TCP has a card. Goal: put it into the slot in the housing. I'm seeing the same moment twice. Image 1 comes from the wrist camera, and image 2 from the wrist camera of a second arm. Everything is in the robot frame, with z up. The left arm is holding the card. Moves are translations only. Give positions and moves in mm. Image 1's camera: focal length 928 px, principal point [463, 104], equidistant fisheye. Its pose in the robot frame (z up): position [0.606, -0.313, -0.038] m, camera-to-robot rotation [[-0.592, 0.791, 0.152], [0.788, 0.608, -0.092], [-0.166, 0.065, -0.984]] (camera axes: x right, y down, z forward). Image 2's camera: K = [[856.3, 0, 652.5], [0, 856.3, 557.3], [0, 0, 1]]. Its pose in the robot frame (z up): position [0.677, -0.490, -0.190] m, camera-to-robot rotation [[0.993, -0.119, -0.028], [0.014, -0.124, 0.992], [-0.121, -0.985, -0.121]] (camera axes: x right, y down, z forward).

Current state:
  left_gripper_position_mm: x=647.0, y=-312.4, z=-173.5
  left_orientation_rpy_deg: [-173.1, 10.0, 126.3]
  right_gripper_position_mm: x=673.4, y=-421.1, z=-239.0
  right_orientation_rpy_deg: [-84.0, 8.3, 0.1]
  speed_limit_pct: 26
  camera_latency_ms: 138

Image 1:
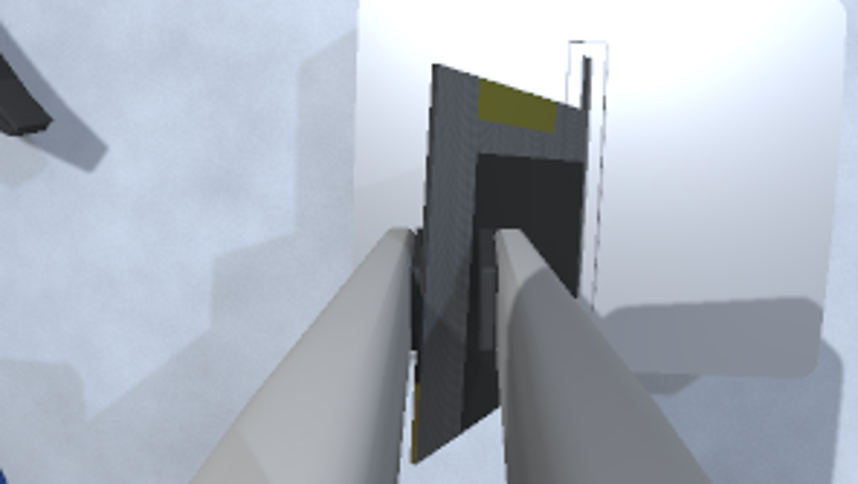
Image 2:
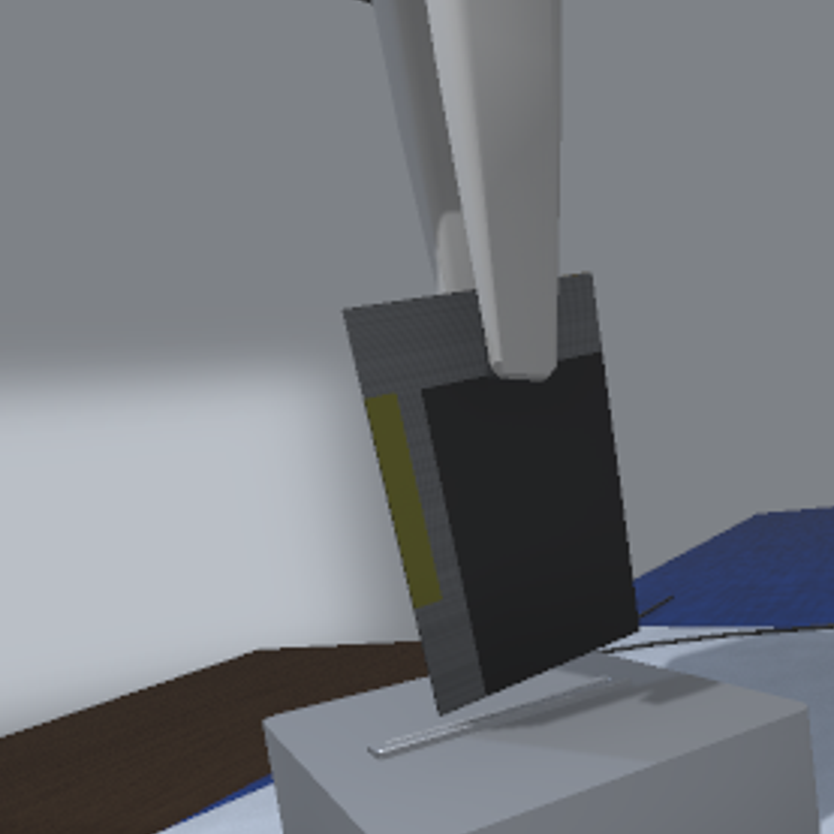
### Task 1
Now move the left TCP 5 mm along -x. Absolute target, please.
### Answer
x=642.0, y=-312.4, z=-173.5
